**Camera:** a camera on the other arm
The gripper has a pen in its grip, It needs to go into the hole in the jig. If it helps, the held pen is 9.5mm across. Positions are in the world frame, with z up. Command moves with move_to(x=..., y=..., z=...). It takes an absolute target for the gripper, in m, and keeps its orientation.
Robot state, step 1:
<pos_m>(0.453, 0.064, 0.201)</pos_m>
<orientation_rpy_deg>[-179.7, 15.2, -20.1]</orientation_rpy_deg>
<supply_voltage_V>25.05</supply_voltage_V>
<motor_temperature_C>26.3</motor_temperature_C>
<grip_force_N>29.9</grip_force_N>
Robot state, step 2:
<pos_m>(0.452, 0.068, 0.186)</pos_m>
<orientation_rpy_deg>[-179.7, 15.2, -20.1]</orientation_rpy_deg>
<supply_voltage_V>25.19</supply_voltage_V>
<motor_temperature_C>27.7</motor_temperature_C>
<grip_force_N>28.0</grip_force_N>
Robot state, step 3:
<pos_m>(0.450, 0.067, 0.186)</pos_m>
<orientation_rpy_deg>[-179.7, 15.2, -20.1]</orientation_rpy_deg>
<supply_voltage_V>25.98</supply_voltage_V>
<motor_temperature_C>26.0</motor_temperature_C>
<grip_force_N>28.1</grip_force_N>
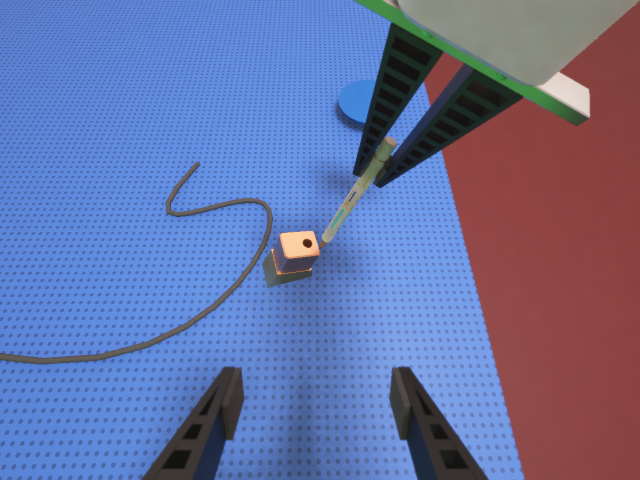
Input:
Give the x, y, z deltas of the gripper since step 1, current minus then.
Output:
(-0.003, 0.003, -0.015)
